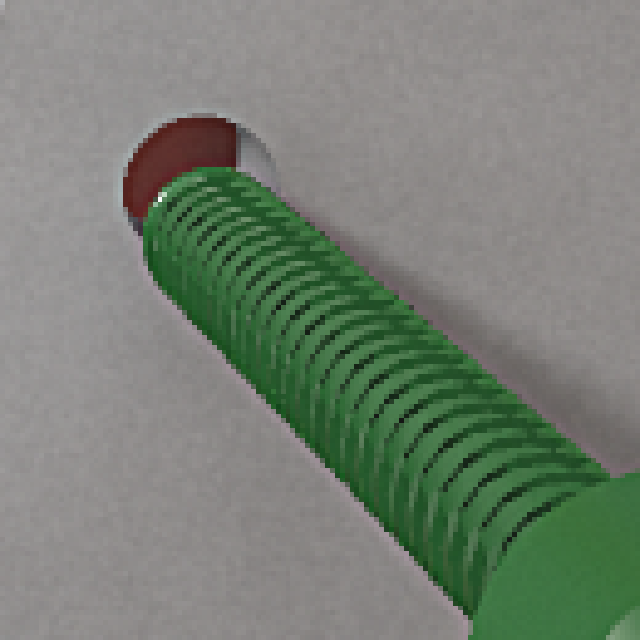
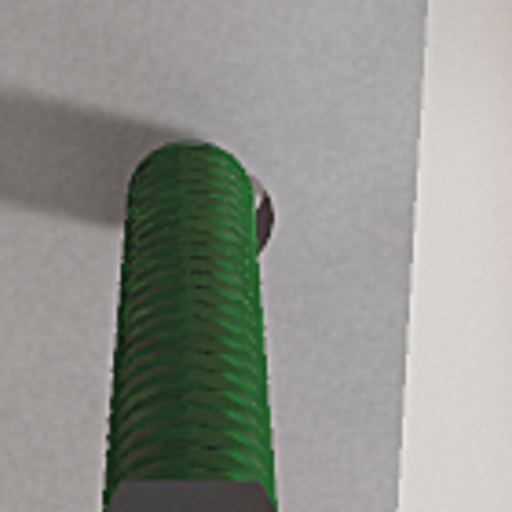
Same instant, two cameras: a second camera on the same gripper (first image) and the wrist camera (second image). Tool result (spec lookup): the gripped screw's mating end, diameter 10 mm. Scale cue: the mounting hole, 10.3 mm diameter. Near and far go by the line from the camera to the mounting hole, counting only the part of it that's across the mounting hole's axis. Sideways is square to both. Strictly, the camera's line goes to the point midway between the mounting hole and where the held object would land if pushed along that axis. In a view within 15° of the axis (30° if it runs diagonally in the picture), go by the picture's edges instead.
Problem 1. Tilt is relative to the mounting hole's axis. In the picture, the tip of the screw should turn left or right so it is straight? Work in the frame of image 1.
right

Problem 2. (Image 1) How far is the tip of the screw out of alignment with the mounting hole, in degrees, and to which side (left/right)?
3 degrees, left

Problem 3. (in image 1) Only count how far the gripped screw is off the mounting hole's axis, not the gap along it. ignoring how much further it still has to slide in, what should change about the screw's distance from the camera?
make it closer

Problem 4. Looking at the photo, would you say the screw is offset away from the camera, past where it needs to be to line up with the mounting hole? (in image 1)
Yes
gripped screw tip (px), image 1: (212, 237)
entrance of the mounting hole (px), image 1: (201, 190)
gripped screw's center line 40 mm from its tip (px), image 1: (608, 611)
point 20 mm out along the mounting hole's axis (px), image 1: (343, 347)
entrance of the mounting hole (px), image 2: (208, 219)
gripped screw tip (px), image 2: (189, 192)
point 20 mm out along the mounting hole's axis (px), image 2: (221, 378)
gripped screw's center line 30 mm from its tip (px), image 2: (189, 474)
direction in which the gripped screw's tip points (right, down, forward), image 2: [0.00, -0.38, 0.93]
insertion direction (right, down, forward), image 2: [-0.03, -0.33, 0.94]
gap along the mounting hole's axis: 0.4 mm
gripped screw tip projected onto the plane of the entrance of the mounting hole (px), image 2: (189, 190)
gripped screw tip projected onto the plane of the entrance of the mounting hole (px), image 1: (209, 234)

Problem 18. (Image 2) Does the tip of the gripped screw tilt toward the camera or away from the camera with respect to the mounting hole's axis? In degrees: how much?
toward, 3°

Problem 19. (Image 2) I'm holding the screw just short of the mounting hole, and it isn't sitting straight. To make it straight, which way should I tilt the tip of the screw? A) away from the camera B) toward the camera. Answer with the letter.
A
